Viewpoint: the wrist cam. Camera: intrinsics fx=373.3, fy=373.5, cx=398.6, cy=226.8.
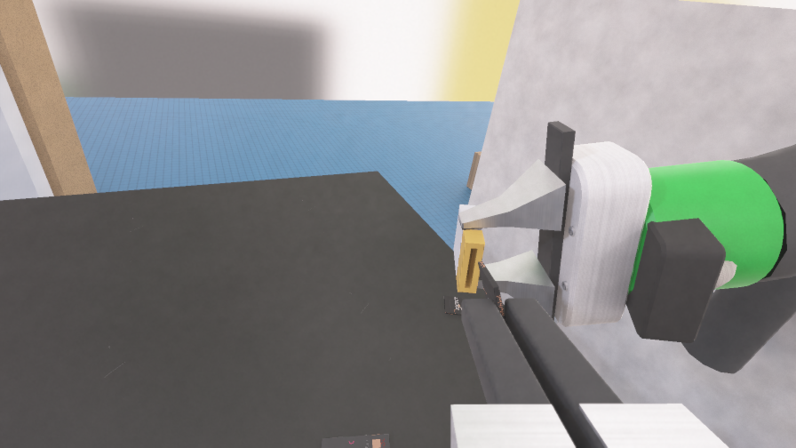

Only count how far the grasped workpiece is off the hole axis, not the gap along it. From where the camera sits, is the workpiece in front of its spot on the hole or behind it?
in front

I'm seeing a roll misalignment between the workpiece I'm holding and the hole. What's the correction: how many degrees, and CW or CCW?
18.0° CW

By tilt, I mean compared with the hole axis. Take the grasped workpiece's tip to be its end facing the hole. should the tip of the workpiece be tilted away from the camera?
no

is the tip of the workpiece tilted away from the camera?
yes

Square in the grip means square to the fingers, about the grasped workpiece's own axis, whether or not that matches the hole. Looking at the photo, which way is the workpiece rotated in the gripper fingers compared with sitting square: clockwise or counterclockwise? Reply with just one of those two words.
counterclockwise

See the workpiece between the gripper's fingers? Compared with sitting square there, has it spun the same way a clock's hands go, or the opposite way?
It has spun the opposite way to a clock's hands, by 13.0°.

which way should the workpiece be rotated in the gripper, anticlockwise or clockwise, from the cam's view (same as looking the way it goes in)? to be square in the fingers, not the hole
clockwise

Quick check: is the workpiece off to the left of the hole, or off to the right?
It's off to the right.

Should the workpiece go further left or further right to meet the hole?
left

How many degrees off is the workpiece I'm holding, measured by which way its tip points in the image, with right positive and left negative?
-6.7°
